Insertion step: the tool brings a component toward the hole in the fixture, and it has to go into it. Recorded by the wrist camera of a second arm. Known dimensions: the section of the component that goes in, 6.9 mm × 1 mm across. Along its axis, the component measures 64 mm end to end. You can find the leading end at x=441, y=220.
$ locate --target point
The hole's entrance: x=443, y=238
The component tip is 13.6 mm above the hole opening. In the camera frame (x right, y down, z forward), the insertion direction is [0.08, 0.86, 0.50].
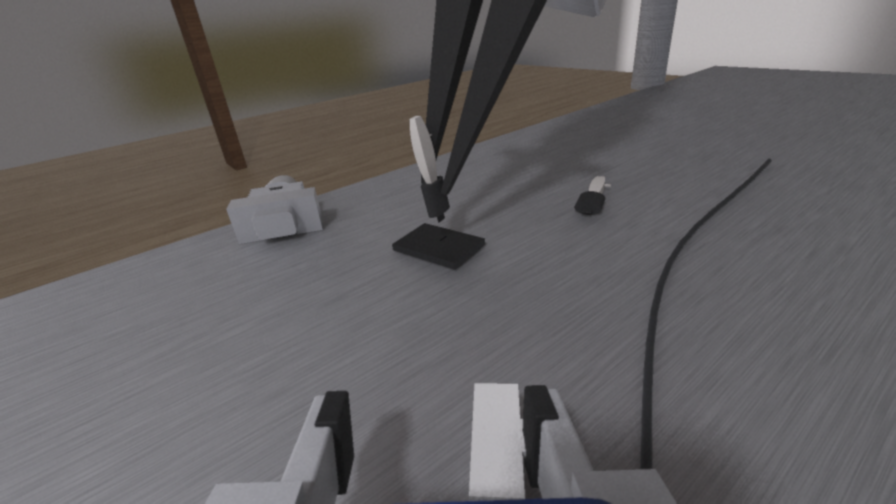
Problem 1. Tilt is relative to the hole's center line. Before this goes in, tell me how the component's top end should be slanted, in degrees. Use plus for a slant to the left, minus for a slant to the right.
-8.2°

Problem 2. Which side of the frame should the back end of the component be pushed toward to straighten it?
Right

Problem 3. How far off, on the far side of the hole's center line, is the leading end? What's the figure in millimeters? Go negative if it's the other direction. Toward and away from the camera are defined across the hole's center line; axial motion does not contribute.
-2.0

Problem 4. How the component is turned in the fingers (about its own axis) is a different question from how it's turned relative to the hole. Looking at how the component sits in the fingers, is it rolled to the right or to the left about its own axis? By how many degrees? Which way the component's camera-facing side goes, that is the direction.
Unclear from this view: probably between 28.0° left and 14.0° right. I'd look again from closer, or from another side.

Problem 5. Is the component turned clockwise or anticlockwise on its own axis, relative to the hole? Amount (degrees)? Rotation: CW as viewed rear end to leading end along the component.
Can't tell exactly from this view: probably between 8.0° clockwise and 35.0° anticlockwise. I'd look again from closer, or from another side.

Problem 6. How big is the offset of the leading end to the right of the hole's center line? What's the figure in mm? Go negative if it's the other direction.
0.0

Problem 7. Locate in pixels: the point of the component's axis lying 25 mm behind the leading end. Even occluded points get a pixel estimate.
x=432, y=182

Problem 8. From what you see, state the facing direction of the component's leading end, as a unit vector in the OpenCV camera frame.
[0.22, 0.86, 0.47]

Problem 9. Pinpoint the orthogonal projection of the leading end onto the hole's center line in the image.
x=441, y=219

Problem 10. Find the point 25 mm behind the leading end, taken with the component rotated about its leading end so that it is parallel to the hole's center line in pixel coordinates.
x=438, y=182

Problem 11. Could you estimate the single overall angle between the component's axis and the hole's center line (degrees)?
8.4
